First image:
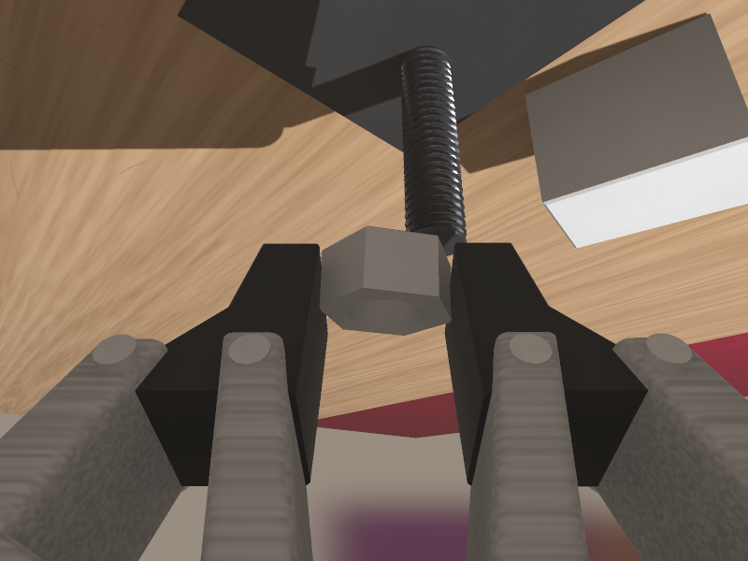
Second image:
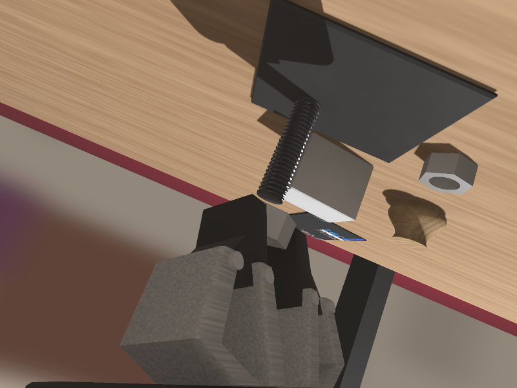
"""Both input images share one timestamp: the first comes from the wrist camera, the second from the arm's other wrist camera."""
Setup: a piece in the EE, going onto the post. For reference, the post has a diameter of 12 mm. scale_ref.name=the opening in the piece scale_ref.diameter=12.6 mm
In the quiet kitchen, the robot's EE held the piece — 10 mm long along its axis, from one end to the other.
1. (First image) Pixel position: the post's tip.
(436, 245)
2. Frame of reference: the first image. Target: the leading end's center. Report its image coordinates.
(388, 257)
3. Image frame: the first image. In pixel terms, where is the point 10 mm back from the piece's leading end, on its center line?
(386, 313)
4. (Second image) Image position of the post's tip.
(269, 198)
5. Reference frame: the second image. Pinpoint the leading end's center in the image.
(269, 211)
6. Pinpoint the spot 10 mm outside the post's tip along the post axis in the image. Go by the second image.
(259, 221)
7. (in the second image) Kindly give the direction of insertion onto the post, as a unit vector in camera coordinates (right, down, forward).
[0.38, -0.89, 0.24]
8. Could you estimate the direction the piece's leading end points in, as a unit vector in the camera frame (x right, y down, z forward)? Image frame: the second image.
[0.40, -0.88, 0.26]
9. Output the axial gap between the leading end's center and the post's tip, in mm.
8 mm
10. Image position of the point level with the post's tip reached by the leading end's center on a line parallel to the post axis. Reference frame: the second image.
(276, 192)
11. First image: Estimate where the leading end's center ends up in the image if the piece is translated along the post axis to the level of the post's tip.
(387, 218)
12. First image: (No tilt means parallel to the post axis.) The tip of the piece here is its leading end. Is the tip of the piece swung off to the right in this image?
Yes.
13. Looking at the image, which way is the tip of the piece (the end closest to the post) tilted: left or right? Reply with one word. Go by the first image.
right
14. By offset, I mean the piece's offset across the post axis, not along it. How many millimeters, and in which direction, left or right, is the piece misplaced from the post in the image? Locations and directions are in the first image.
9 mm, left
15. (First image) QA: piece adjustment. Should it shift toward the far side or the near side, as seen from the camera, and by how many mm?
Far side, 11 mm
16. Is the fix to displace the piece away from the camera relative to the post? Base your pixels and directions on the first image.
Yes
